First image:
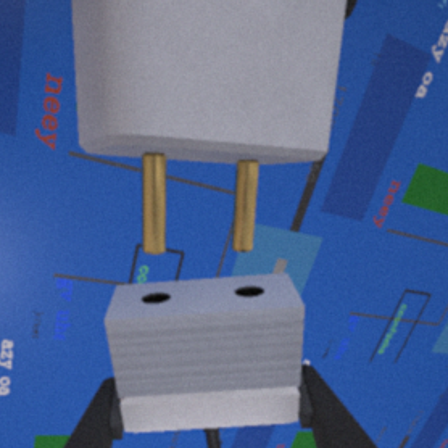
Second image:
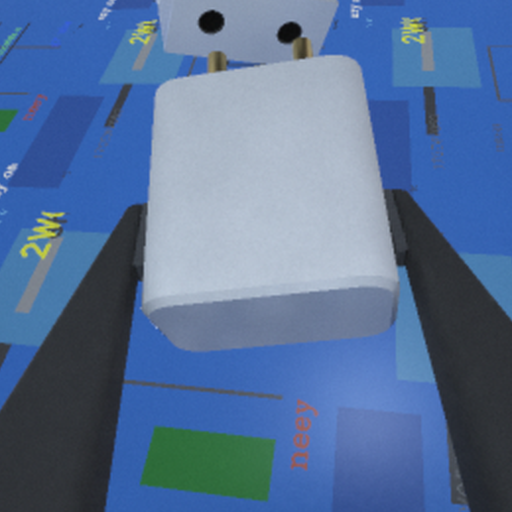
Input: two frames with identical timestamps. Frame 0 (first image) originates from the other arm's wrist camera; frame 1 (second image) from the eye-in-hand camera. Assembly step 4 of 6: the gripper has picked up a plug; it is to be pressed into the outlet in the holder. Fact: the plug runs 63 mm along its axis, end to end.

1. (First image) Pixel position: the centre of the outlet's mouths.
(202, 294)

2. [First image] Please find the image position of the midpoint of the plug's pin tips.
(199, 252)

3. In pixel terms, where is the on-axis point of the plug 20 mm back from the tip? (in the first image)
(203, 135)

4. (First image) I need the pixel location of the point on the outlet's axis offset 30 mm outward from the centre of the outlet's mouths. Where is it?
(191, 126)

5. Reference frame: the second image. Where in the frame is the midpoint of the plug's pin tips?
(258, 49)

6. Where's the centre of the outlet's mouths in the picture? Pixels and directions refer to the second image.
(251, 28)

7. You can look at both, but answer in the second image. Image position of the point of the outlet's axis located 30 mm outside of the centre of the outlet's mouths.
(279, 113)

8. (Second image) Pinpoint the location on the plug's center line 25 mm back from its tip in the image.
(264, 139)

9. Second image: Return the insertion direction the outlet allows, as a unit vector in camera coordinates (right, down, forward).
[-0.19, -0.77, 0.61]

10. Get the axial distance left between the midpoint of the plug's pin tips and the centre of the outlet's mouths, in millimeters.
9

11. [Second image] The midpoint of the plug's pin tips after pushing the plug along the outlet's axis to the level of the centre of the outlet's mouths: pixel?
(251, 27)

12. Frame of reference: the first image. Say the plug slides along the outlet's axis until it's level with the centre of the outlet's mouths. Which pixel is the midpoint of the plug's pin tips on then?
(202, 295)

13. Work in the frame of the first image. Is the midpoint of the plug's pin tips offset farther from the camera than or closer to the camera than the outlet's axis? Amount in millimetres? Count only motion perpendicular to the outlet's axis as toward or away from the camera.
0 mm

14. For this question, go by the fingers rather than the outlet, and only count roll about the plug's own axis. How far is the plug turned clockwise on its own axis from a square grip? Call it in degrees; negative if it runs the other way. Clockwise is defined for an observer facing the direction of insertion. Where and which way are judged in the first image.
-7

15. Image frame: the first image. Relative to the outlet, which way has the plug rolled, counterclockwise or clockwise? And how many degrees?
26° counterclockwise

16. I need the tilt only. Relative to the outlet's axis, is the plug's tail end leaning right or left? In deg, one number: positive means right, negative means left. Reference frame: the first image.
6

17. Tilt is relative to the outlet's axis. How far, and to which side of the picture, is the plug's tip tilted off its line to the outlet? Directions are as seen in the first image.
6° to the left

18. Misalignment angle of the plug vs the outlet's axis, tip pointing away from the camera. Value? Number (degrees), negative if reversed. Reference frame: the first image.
-10

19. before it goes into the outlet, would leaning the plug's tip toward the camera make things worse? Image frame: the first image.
yes

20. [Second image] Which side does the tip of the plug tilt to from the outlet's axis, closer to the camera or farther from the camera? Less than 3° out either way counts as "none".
Closer

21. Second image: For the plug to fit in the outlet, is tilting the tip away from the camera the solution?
Yes
